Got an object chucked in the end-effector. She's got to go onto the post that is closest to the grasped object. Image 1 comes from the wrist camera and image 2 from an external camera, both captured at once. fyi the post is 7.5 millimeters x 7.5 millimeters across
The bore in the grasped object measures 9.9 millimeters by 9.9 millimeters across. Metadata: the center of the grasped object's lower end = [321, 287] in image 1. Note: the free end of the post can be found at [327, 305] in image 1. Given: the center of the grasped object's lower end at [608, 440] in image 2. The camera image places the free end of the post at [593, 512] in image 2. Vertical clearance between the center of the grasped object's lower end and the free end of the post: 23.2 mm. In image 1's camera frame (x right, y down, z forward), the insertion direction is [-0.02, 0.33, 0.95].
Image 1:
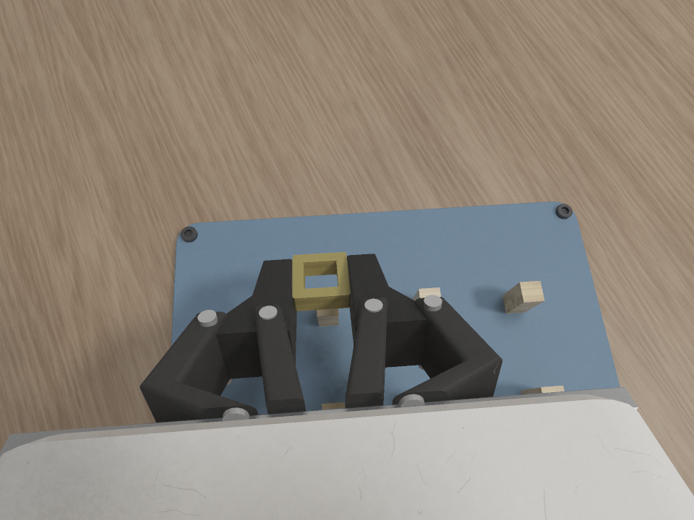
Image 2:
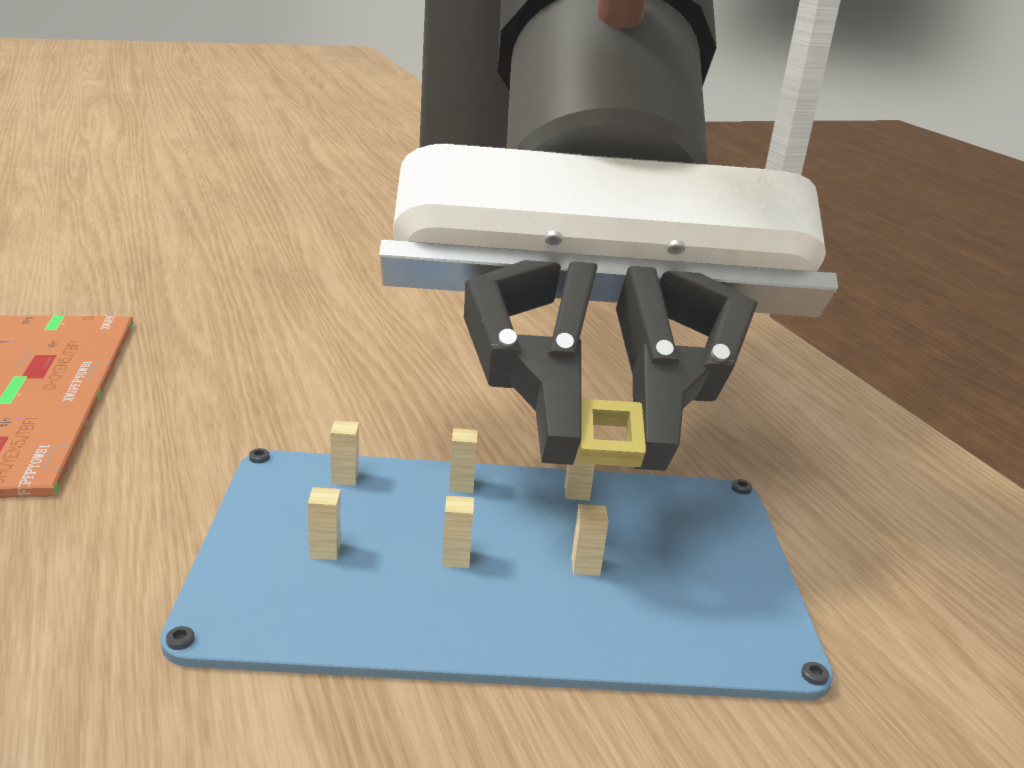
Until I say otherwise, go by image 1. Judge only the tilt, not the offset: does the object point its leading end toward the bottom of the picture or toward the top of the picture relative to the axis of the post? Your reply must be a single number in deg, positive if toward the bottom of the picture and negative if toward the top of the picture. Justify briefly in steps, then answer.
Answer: Leading end at [321, 287]
10 mm back along its center line: [319, 266]
If it were straight, that would be at [320, 278]
The difference has a component of 12.4 px toward the top of the picture
At about 3.35 px/mm, that's 12.4 / 3.35 = 3.7 mm
Its tail end leans asin(3.7 / 10) = 22° that way, so its leading end points toward the bottom of the picture
Answer: 22
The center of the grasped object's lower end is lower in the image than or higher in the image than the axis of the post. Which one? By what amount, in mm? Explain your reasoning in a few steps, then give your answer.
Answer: Leading end at [321, 287], post at [327, 305]
Gap along the axis ≈ 23.2 mm
Pushed straight on, it lands at [323, 305]
Its miss has a component of 0.3 px toward the bottom of the picture
Scale that way ≈ 2.79 px/mm
Offset = 0.3 / 2.79 = 0.1 mm
Answer: 0.1 mm lower
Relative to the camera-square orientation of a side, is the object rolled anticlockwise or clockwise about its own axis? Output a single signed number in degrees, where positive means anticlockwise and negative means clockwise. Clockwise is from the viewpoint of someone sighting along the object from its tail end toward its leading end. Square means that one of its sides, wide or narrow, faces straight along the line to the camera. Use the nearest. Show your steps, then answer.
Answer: Across its leading end, its midline runs from [294, 289] to [348, 286]
Square to the camera, that would run from [294, 290] to [348, 285]
So it's rolled about 1° clockwise
Answer: -1
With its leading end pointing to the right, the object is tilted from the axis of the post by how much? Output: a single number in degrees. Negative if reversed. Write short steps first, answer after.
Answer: Leading end at [321, 287]
10 mm back along its center line: [319, 266]
If it were straight, that would be at [320, 278]
The difference has a component of 0.8 px to the left
At about 3.51 px/mm, that's 0.8 / 3.51 = 0.2 mm
Its tail end leans asin(0.2 / 10) = 1° that way, so its leading end points to the right
Answer: 1
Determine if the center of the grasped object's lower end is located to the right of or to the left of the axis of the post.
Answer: left
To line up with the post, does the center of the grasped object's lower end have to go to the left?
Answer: no
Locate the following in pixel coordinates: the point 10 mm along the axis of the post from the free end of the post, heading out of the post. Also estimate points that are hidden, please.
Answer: [326, 298]
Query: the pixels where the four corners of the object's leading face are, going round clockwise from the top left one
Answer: [294, 268], [346, 265], [350, 308], [294, 312]
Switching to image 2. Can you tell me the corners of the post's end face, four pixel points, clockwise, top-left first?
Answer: [578, 504], [605, 505], [608, 521], [580, 520]
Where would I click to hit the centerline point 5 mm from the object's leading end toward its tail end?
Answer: [611, 428]
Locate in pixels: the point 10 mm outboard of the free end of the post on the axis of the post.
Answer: [597, 482]
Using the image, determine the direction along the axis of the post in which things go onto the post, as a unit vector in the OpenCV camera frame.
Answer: [-0.08, 0.88, 0.46]
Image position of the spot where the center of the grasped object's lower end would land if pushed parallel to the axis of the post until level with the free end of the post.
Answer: [597, 513]
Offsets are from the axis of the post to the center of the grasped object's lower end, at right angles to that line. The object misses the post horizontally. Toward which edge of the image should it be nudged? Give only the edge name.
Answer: left
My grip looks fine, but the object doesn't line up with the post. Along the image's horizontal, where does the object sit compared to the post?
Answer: To the right of it.
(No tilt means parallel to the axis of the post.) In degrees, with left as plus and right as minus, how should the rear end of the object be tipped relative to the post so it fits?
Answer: +3°
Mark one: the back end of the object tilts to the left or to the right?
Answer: right
